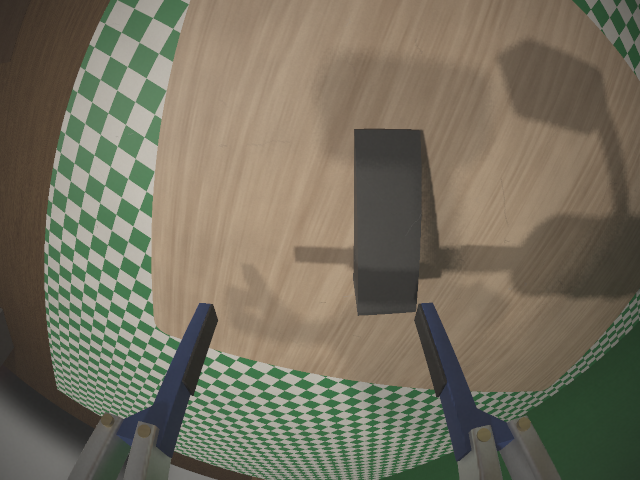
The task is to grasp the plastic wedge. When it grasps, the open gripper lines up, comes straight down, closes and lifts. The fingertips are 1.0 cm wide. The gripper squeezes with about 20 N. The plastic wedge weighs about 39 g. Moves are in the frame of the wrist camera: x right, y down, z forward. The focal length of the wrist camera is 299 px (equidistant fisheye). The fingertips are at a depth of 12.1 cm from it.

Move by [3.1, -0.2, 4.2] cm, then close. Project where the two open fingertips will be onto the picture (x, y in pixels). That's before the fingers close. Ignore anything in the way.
[295, 292] and [443, 289]

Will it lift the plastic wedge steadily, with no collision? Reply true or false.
true
